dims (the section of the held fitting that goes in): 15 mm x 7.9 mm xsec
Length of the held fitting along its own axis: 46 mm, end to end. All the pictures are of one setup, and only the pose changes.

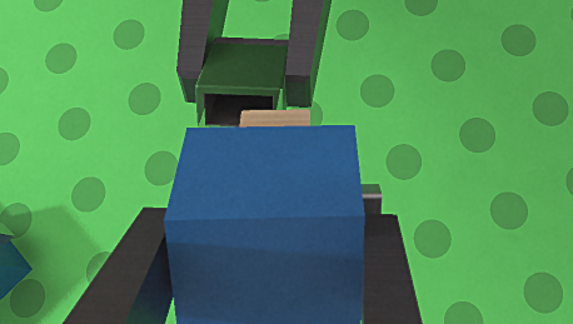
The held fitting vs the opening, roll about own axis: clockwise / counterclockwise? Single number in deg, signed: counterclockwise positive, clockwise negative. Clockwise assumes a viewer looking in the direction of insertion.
+1
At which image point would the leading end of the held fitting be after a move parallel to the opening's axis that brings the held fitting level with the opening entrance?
(278,115)
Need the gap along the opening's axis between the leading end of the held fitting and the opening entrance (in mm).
3.6 mm

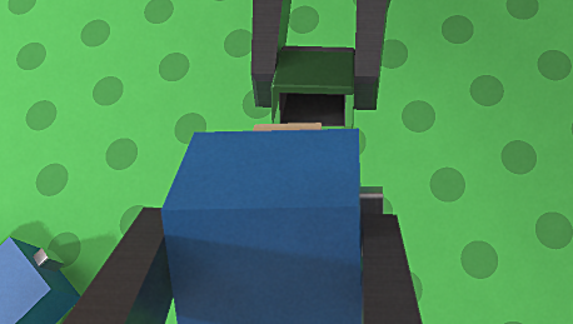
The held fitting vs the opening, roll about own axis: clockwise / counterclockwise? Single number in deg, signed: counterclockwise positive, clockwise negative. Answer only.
+3
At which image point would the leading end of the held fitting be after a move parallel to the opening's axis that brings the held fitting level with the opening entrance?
(293,114)
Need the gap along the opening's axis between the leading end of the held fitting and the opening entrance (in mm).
11.2 mm

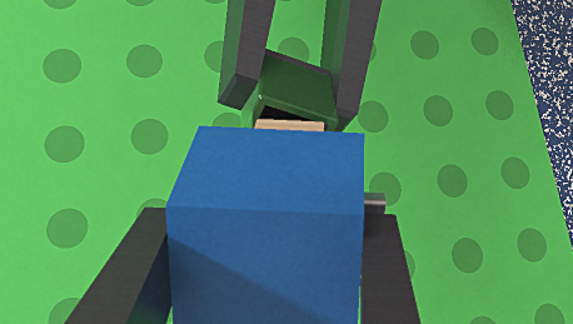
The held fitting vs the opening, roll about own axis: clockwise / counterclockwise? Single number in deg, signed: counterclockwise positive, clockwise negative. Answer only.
+22
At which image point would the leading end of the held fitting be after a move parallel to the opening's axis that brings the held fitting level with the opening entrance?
(290,129)
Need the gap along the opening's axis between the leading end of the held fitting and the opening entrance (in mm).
2.2 mm
